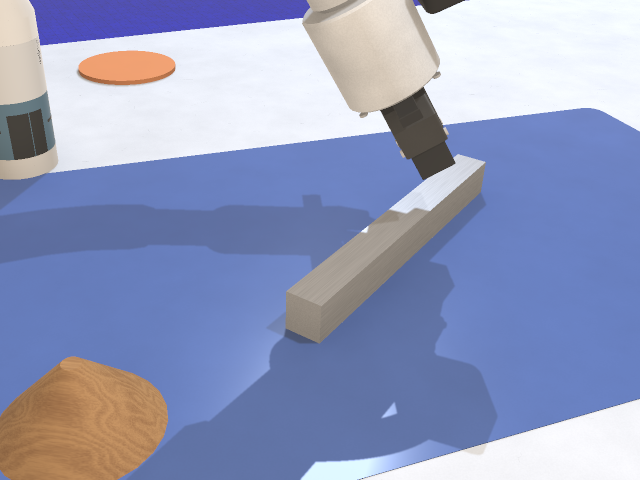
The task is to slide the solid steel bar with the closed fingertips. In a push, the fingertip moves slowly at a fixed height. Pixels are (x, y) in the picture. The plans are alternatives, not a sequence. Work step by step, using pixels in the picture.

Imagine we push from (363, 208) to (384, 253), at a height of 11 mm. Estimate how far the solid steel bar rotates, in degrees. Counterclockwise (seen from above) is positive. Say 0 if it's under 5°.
Center of mass: (400, 233)
Looking along the push, its line passes 15 mm right of the center of mass.
Pushing on the right turns it counterclockwise.
Answer: 11

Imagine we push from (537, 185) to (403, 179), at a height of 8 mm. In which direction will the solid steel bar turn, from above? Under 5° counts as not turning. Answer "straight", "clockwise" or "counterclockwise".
Center of mass: (400, 233)
Looking along the push, its line passes 82 mm right of the center of mass.
Pushing on the right turns it counterclockwise.
Answer: counterclockwise
